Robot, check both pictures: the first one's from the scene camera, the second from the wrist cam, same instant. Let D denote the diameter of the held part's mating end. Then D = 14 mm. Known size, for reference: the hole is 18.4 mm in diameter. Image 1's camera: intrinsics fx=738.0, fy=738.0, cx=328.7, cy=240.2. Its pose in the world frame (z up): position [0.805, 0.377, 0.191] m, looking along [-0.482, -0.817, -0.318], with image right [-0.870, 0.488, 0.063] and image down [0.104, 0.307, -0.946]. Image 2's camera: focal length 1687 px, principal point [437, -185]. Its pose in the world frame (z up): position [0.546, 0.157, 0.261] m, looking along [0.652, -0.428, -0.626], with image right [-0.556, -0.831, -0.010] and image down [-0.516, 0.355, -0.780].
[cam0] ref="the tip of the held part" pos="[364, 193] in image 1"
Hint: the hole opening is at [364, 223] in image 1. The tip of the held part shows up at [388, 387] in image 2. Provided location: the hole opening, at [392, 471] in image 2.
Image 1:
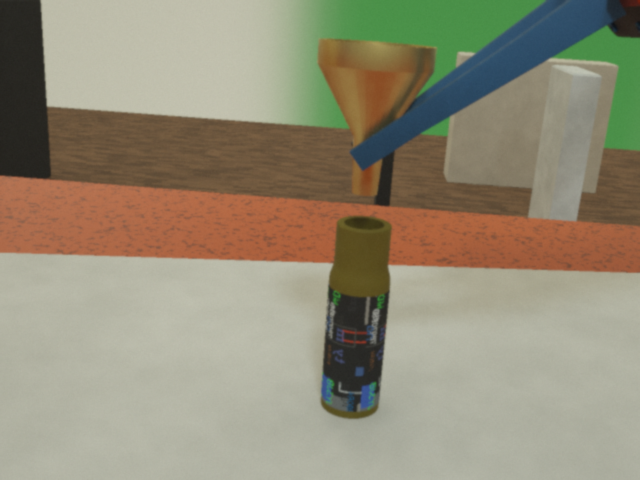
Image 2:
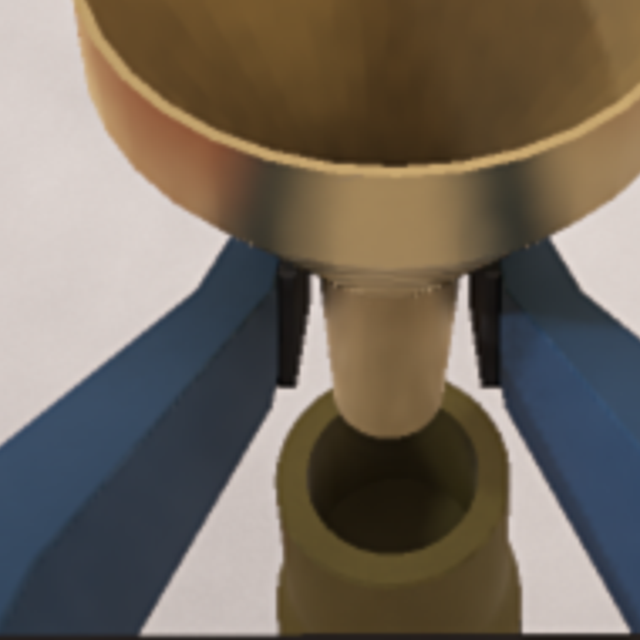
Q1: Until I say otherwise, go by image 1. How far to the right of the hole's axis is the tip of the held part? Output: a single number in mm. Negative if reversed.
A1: -1.1
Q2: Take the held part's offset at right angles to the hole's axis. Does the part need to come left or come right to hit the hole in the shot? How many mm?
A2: Right, 1.1 mm
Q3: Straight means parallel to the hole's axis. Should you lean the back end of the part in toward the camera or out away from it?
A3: toward
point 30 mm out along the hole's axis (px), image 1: [369, 158]
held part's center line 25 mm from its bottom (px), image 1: [369, 137]
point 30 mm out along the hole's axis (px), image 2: [384, 304]
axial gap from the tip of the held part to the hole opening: 14.2 mm
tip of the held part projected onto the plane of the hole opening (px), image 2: [392, 462]
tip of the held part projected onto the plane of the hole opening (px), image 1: [361, 223]
